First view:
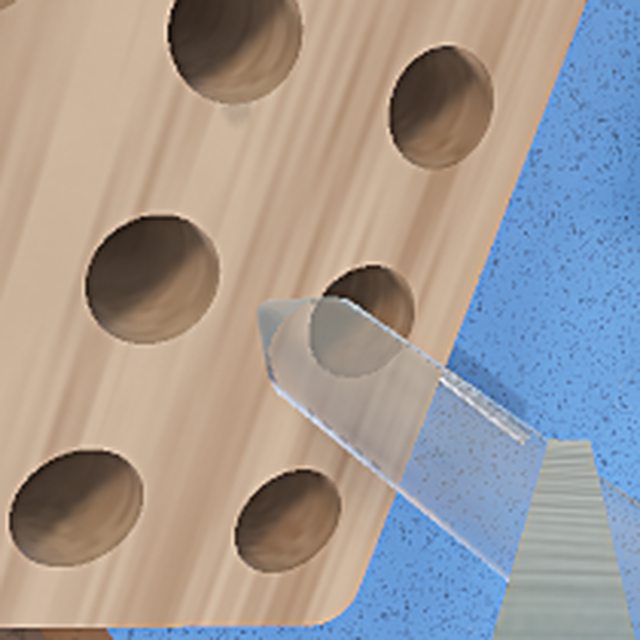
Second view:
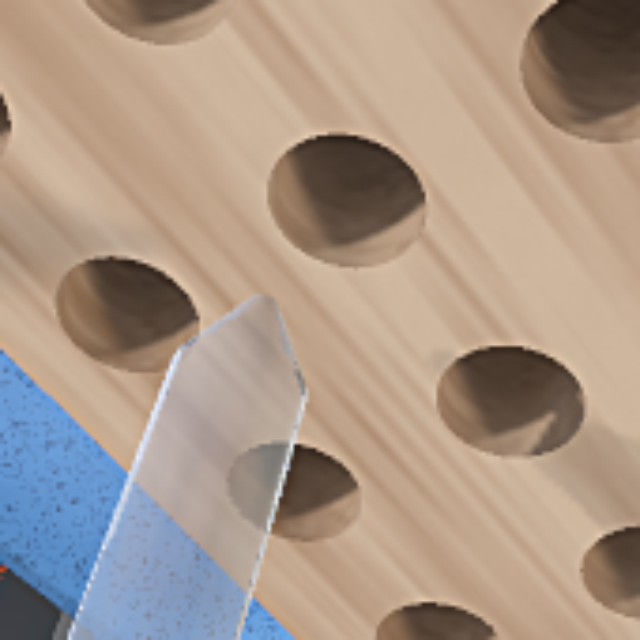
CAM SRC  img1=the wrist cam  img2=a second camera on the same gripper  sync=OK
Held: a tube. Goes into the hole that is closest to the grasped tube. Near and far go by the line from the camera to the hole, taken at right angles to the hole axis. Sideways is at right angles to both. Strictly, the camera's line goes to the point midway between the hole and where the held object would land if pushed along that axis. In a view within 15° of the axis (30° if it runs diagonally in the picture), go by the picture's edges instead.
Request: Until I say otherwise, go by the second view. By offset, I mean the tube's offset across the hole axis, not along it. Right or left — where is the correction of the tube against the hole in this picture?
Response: Right

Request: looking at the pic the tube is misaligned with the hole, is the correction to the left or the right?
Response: to the right

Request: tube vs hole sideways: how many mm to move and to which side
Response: 6 mm, right

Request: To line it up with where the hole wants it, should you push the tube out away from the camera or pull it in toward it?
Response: Pull in

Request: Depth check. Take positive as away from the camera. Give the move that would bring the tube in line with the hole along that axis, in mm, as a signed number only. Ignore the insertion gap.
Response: -11

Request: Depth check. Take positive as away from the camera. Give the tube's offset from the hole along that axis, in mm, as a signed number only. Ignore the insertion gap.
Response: +11
